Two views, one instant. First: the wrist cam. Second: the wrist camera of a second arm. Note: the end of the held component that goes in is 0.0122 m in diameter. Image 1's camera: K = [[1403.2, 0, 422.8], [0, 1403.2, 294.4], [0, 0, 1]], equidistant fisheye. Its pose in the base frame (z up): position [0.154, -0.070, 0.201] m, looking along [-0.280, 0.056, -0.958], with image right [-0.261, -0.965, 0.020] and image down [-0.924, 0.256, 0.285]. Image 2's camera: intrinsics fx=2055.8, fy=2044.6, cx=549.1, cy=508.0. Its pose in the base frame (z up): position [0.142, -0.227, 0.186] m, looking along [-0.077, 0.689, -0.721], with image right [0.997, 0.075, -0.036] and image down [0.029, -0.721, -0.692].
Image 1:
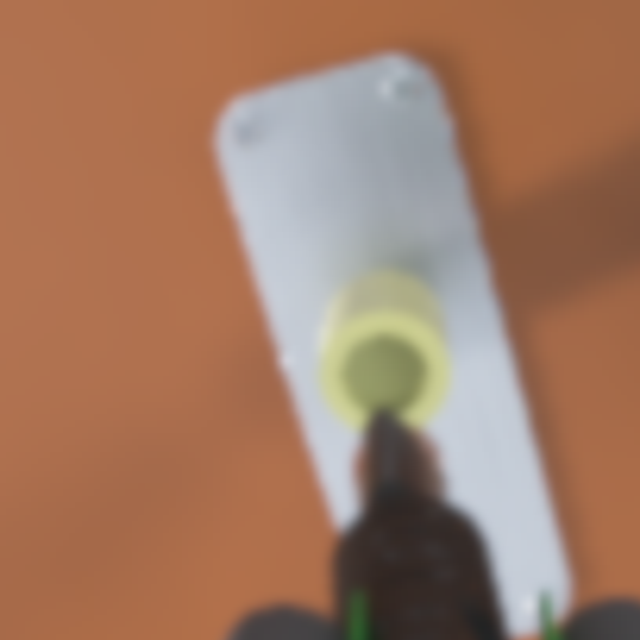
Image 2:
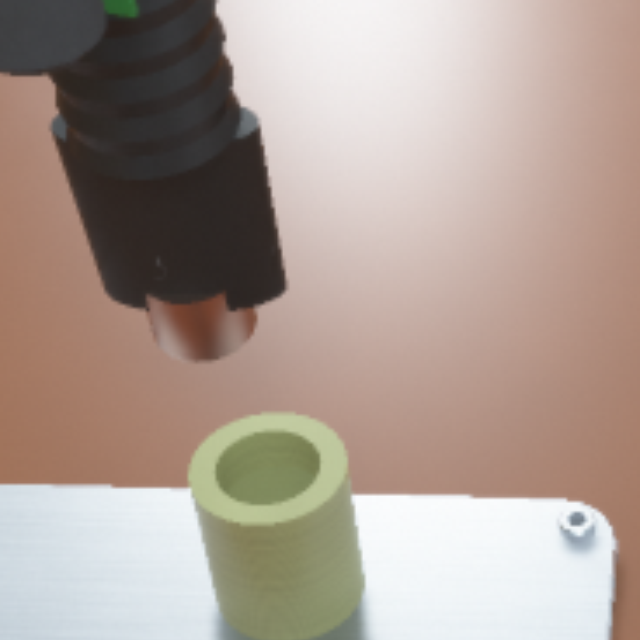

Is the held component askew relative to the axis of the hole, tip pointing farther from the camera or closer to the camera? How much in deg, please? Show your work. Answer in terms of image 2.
If it were straight, the held component would be seen about 50° from end-on
It's seen about 48° from end-on
Its tail end leans 50 - 48 = 2° closer to the camera, so its tip points farther from the camera
=> Farther, 2°

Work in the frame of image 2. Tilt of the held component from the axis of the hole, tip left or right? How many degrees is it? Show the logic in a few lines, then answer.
Tip at (205, 327)
30 mm back along its center line: (154, 122)
If it were straight, that would be at (161, 114)
The difference has a component of 9.0 px left
At about 9.59 px/mm, that's 9.0 / 9.59 = 0.9 mm
Its tail end leans asin(0.9 / 30) = 2° that way, so its tip points right
=> Right, 2°

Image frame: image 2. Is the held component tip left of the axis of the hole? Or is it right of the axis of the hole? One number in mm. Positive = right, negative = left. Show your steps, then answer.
Tip at (205, 327), hole at (267, 467)
Gap along the axis ≈ 23.7 mm
Pushed straight in, it lands at (235, 470)
Its miss has a component of 32.3 px left
Scale that way ≈ 8.1 px/mm
Offset = 32.3 / 8.1 = 4.0 mm
=> -4.0
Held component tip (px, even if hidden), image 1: (397, 461)
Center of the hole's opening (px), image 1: (384, 375)
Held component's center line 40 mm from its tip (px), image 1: (417, 610)
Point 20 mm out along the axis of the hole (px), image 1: (384, 426)
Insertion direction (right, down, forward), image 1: [-0.02, -0.28, 0.96]
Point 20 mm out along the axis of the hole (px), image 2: (245, 347)
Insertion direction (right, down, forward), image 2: [0.04, 0.69, 0.72]
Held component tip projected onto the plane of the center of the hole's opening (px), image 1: (396, 398)

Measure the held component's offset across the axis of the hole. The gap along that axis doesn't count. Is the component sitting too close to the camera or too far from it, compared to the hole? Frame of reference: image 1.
Too far

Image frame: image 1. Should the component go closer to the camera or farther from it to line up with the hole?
Closer
